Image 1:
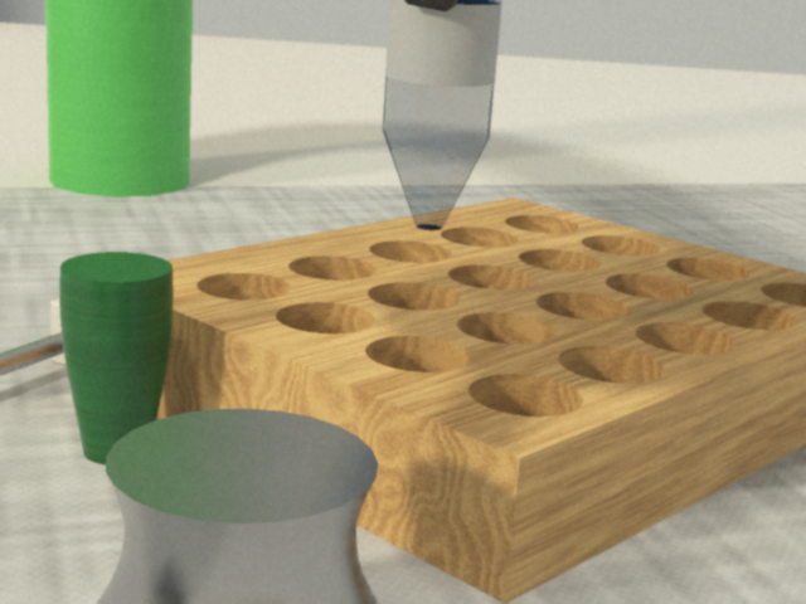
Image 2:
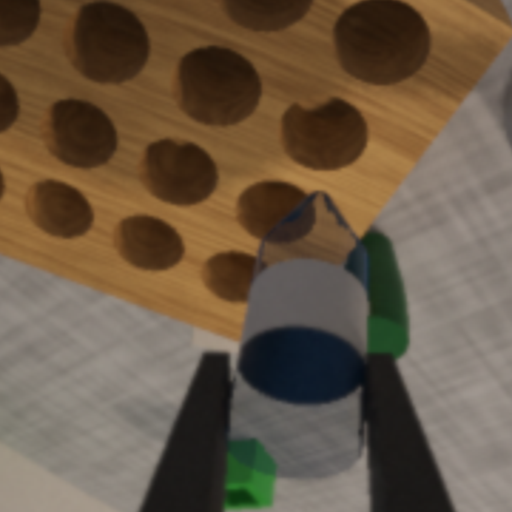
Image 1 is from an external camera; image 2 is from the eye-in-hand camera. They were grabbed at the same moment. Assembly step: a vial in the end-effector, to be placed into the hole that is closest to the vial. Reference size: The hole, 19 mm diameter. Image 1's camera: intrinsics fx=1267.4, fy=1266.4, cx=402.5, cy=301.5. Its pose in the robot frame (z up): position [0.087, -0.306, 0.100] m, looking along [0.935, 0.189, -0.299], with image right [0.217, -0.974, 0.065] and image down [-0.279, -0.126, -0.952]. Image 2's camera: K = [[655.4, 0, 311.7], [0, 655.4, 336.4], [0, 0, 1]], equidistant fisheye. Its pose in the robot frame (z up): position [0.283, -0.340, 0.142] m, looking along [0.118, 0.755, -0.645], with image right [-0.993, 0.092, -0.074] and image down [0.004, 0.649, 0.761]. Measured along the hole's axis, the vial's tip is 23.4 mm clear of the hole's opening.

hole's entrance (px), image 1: (418, 353)
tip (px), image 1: (429, 227)
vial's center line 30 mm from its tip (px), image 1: (442, 51)
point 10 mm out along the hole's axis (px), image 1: (422, 299)
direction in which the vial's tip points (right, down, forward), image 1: [-0.06, 0.95, 0.30]
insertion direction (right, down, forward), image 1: [-0.06, 0.95, 0.30]
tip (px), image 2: (319, 200)
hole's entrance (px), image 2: (323, 134)
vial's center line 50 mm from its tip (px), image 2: (293, 439)
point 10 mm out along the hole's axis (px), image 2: (320, 161)
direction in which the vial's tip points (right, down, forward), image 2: [0.07, -0.76, 0.64]
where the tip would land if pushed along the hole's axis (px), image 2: (326, 132)
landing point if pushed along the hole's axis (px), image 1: (419, 354)
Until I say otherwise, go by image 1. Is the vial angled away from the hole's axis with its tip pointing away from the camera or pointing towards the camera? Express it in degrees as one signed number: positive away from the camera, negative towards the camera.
0.0
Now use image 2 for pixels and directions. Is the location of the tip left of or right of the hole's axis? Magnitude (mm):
right, 1 mm
